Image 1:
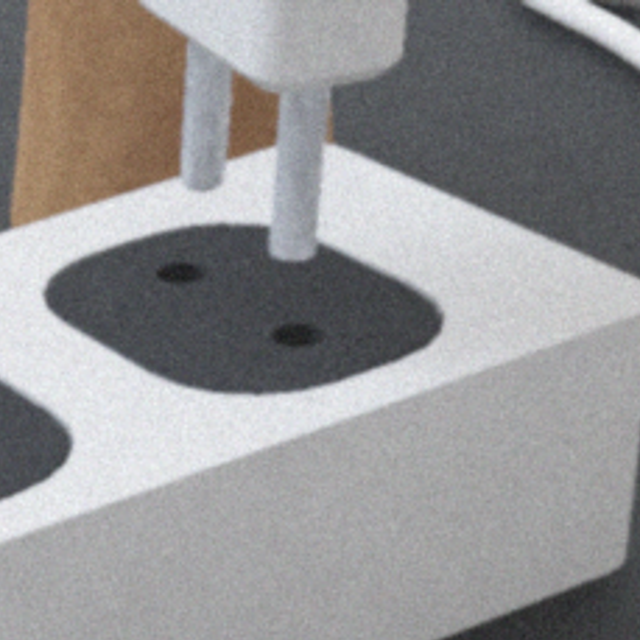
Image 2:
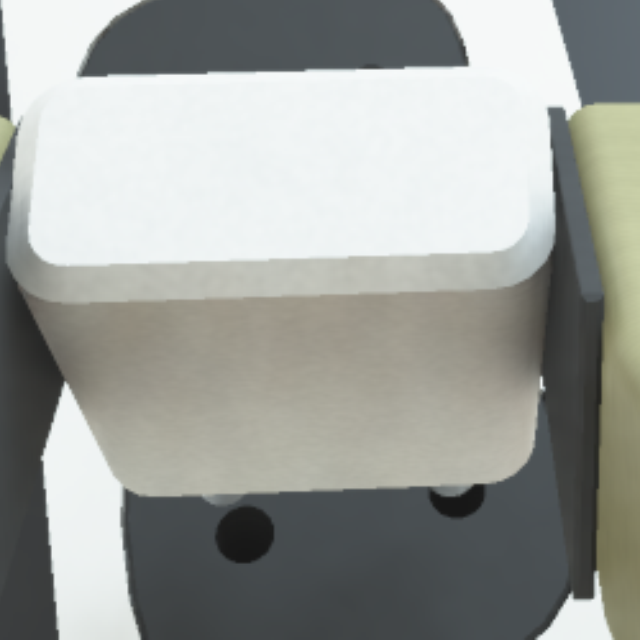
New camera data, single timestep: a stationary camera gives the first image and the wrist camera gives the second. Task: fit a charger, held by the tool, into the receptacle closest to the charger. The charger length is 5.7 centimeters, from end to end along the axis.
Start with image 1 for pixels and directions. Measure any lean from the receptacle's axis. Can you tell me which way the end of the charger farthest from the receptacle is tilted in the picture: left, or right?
Right
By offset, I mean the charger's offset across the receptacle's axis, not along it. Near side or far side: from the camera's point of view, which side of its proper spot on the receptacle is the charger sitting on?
Near side
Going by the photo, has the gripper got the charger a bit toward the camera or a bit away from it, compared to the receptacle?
A bit toward the camera, 0.7 mm.
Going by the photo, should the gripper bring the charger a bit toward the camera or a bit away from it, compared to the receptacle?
A bit away from the camera, 0.7 mm.
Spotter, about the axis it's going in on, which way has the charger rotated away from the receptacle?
Clockwise
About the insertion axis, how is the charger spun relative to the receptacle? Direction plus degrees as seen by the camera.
CW 10°
